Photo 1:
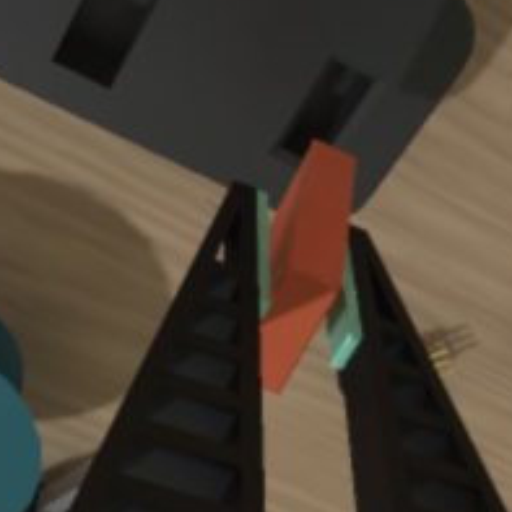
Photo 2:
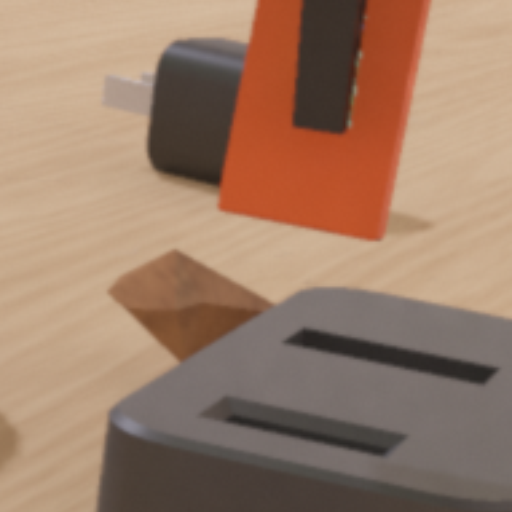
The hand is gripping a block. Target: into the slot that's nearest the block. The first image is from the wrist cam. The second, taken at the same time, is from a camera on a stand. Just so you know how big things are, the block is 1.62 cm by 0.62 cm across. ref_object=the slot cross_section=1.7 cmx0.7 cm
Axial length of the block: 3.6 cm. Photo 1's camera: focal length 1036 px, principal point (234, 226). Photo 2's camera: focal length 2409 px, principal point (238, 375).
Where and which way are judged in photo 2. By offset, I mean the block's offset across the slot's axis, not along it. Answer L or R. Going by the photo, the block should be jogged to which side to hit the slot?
R
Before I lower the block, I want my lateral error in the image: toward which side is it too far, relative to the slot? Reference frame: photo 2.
The left.
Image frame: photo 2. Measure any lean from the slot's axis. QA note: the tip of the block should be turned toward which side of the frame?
Right
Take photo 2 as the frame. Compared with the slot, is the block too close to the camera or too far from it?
Too far
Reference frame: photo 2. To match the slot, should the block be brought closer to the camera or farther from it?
Closer
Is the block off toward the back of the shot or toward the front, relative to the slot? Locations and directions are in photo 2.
Toward the back
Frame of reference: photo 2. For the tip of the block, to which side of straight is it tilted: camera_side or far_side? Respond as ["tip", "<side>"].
["tip", "camera_side"]
